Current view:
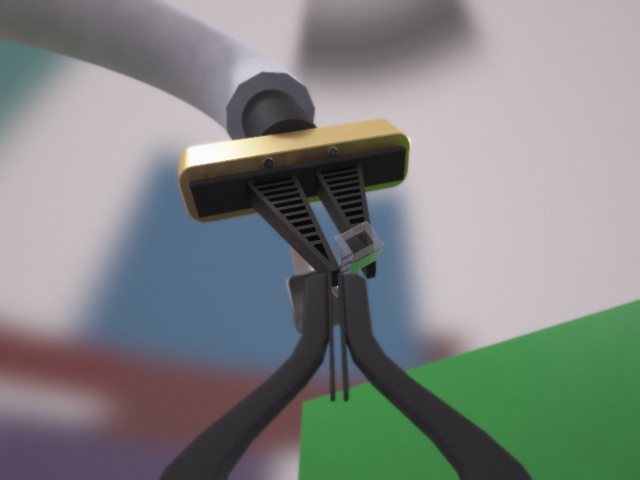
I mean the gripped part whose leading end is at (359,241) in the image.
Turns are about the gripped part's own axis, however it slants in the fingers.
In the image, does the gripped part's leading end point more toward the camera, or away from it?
toward
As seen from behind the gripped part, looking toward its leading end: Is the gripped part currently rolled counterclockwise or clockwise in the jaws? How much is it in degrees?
16° clockwise
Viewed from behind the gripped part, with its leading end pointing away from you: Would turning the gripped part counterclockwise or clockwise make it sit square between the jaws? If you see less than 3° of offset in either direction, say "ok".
counterclockwise
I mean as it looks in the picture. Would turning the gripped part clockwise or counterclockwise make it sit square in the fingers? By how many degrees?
16° clockwise
